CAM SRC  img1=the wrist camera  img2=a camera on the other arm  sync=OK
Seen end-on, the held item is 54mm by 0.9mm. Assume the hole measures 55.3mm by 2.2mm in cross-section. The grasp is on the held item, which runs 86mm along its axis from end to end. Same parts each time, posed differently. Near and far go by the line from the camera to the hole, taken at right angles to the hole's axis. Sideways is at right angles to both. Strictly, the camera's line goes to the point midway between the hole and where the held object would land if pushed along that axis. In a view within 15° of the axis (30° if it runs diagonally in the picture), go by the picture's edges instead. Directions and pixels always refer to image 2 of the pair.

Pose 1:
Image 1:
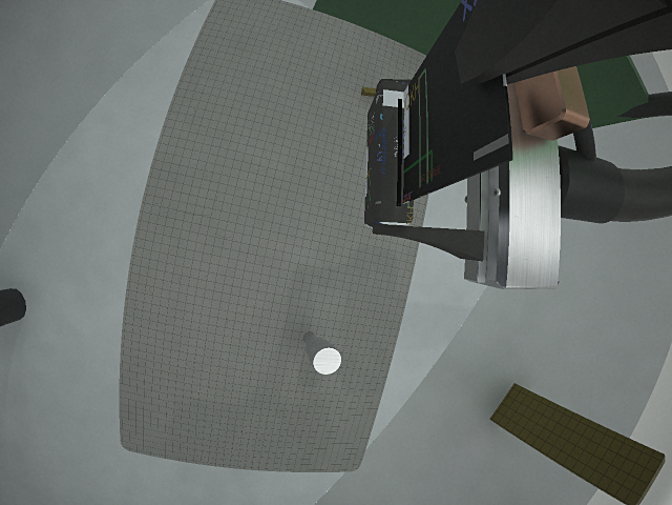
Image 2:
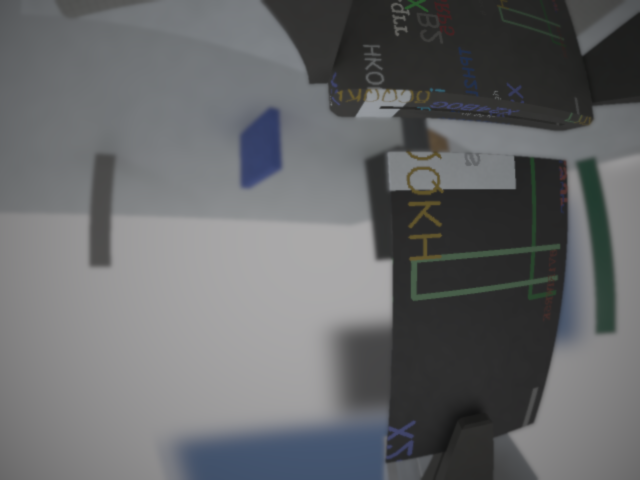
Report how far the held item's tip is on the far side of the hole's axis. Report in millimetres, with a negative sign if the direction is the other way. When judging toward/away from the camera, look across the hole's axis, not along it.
0.4
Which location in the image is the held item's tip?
(492, 153)
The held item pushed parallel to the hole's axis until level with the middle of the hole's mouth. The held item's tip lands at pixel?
(488, 114)
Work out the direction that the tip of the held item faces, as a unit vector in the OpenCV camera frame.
[-0.05, -0.99, -0.12]

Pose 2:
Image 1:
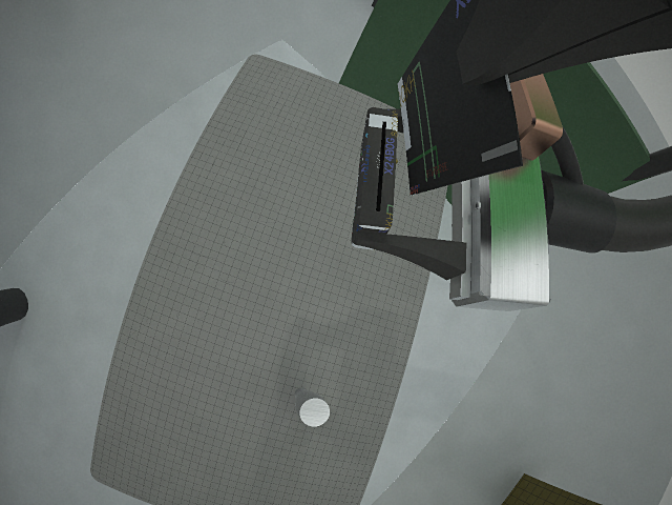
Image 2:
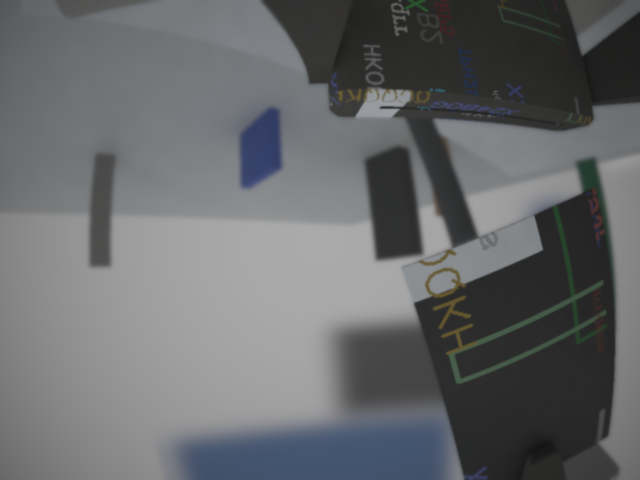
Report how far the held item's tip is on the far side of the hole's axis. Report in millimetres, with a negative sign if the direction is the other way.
-5.8
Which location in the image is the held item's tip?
(510, 224)
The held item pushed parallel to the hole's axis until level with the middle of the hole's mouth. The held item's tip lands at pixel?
(502, 107)
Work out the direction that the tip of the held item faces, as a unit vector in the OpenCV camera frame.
[-0.37, -0.93, -0.05]

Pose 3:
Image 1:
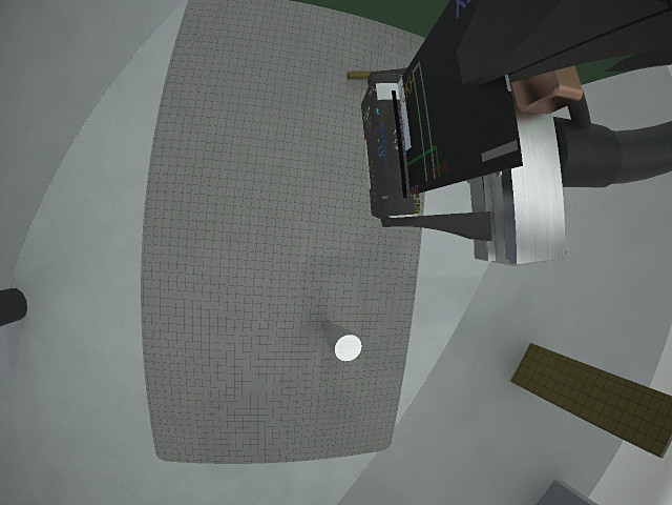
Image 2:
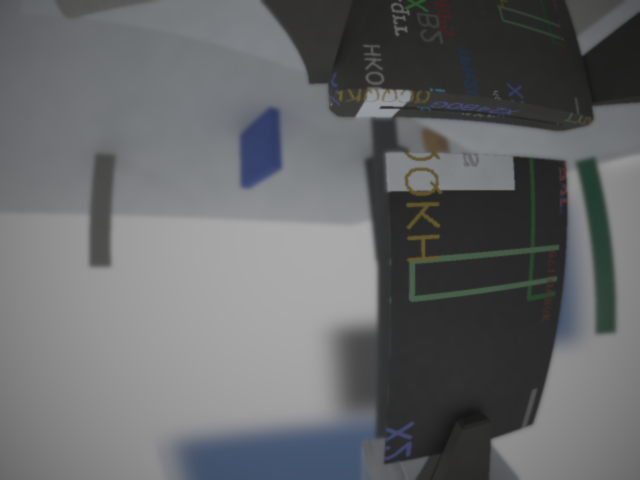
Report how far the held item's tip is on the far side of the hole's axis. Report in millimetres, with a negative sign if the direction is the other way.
0.0
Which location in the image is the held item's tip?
(491, 154)
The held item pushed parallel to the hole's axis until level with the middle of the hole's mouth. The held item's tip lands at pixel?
(487, 113)
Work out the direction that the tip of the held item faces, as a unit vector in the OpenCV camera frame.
[-0.05, -0.99, -0.12]

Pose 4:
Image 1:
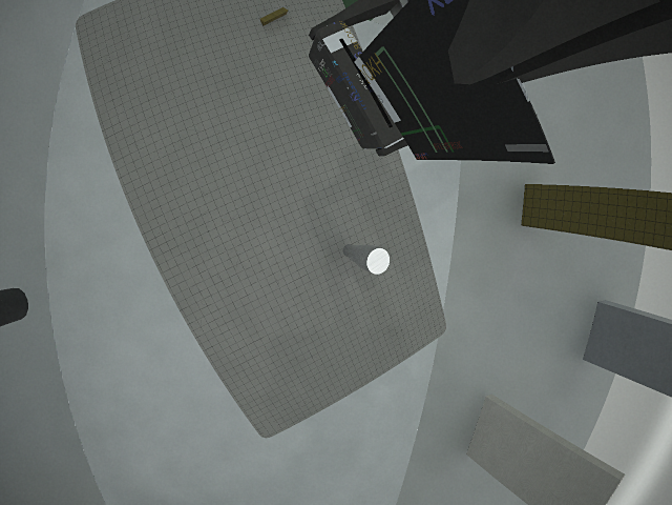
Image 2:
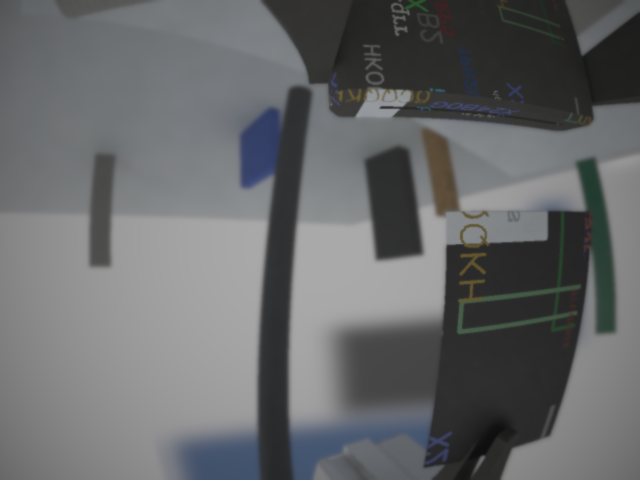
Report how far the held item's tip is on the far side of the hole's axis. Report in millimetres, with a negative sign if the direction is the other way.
15.8
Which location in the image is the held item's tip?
(530, 210)
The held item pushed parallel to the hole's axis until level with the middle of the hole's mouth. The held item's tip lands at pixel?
(525, 125)
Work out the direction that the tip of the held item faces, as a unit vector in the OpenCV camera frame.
[-0.04, -0.99, -0.10]

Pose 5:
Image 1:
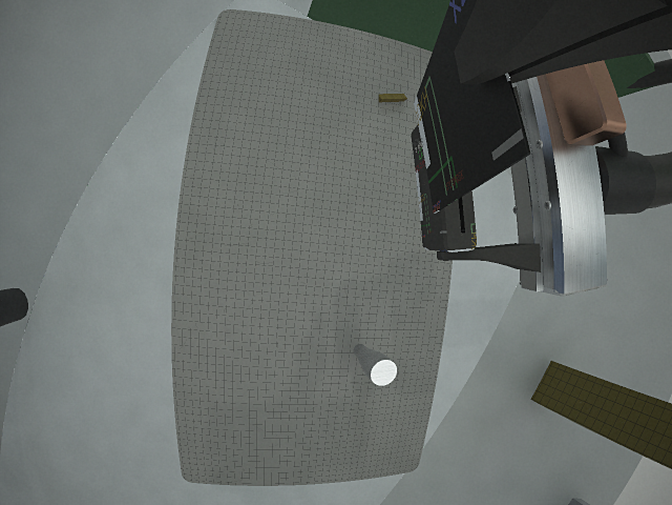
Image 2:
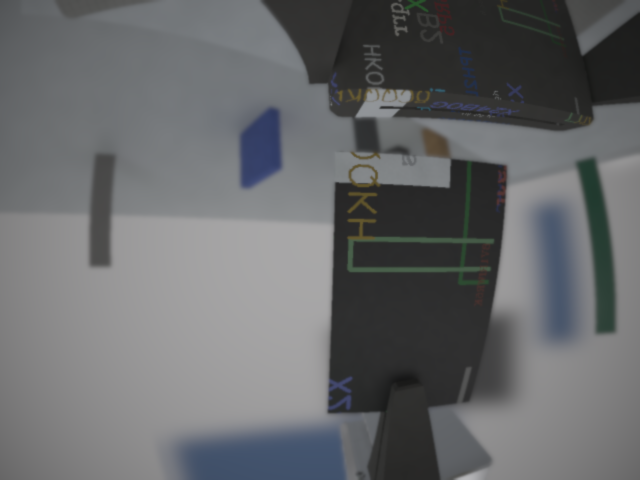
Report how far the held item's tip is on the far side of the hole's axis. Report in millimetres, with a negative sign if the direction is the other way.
12.1
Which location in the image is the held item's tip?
(429, 156)
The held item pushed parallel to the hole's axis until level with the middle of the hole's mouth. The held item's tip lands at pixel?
(427, 127)
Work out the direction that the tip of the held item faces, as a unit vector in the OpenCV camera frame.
[0.02, -0.98, -0.18]

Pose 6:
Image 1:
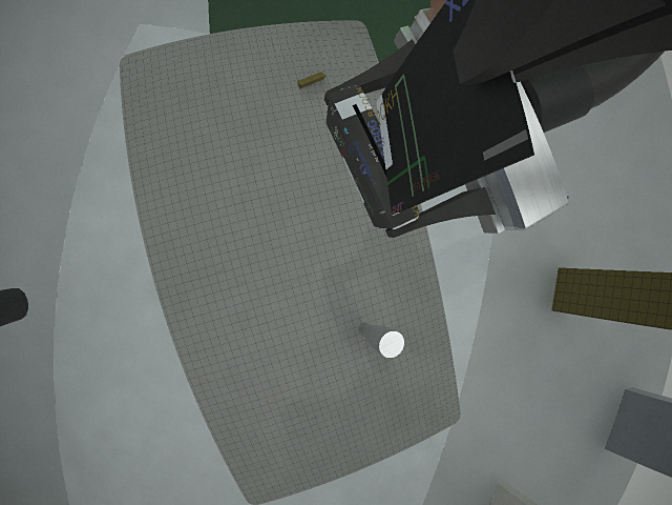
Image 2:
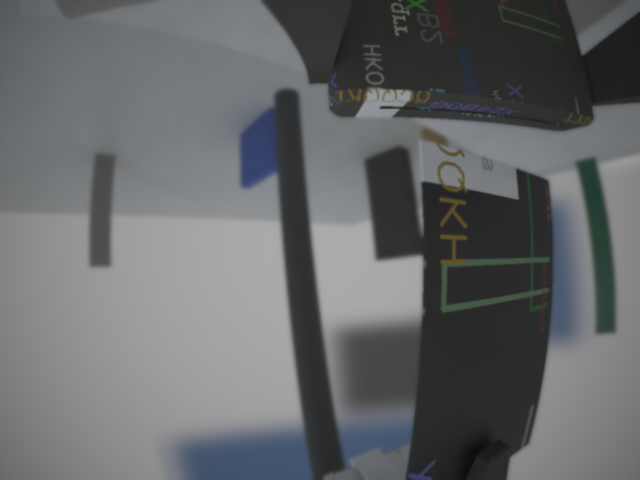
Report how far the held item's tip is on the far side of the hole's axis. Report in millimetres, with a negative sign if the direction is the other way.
2.5
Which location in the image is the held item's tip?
(500, 162)
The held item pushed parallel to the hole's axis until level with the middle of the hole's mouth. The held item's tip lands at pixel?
(496, 115)
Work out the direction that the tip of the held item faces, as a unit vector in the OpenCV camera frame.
[0.01, -1.00, 0.05]
